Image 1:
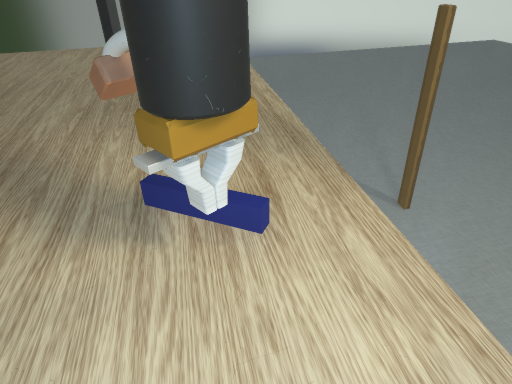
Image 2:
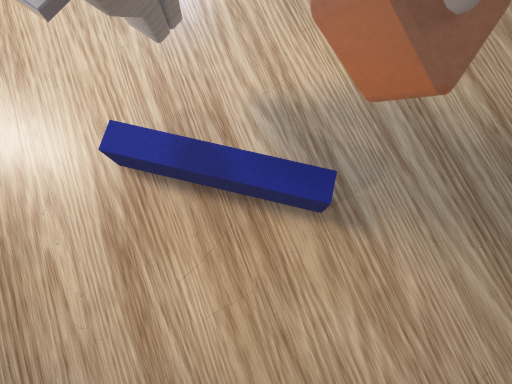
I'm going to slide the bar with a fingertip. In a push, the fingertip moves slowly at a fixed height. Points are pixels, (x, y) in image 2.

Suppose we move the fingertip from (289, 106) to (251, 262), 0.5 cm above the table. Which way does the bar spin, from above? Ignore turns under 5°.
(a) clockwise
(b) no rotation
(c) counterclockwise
a
